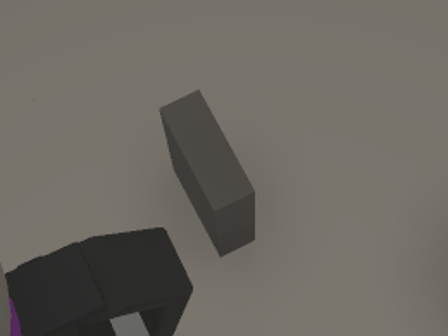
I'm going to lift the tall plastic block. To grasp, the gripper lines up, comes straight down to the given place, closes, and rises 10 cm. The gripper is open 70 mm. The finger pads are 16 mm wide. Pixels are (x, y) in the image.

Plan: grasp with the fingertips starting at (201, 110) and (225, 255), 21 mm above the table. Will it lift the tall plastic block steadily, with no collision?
Yes
